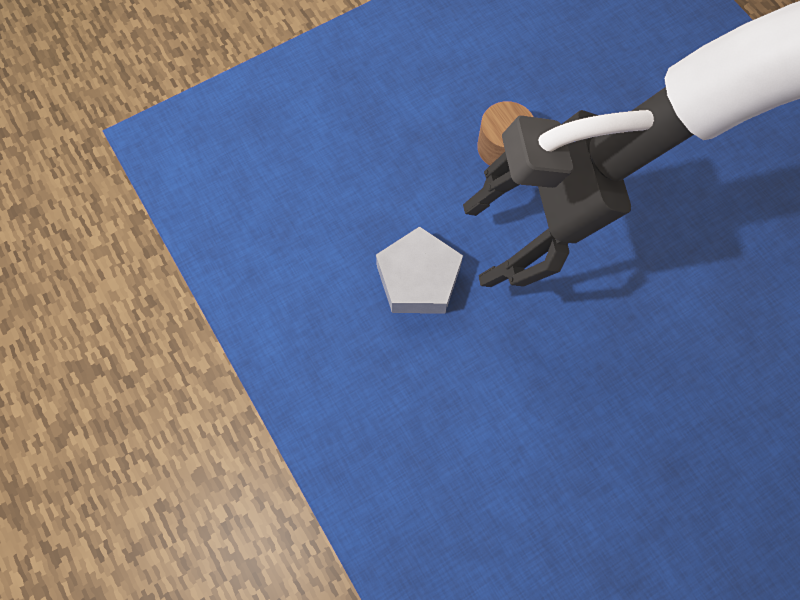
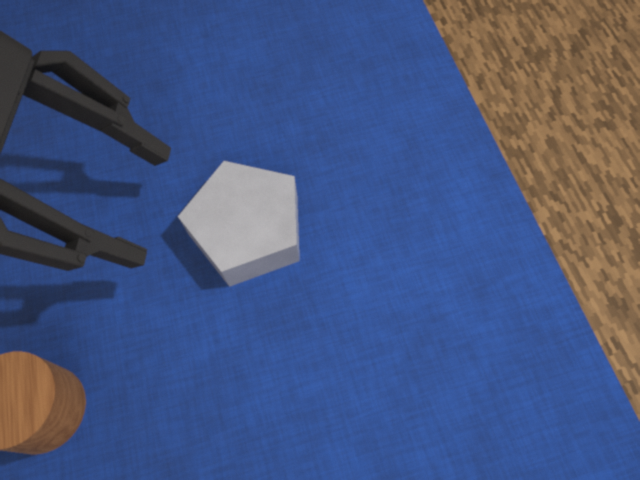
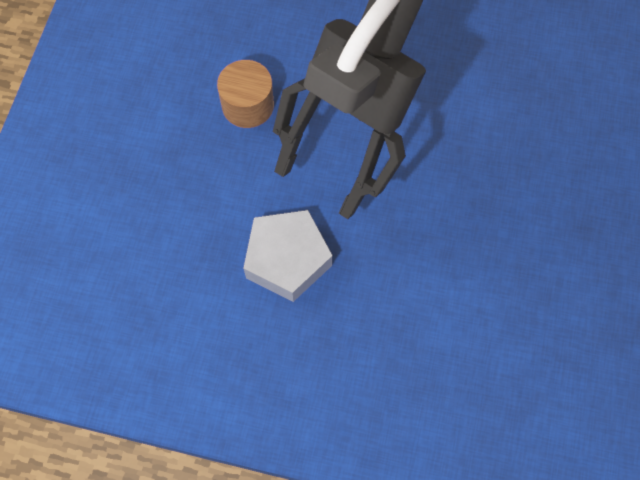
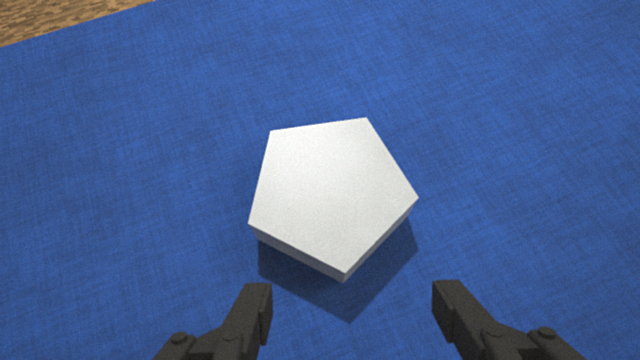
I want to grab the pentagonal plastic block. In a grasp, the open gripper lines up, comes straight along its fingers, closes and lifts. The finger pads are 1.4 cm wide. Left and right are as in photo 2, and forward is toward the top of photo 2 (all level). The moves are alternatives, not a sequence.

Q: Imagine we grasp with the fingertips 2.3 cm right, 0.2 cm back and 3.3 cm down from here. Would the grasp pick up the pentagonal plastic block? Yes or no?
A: No

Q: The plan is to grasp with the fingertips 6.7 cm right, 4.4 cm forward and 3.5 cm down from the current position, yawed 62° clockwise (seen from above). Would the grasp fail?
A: Yes

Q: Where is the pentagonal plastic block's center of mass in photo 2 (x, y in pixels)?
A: [246, 221]

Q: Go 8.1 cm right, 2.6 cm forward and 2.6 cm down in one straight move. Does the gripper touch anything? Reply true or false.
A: true
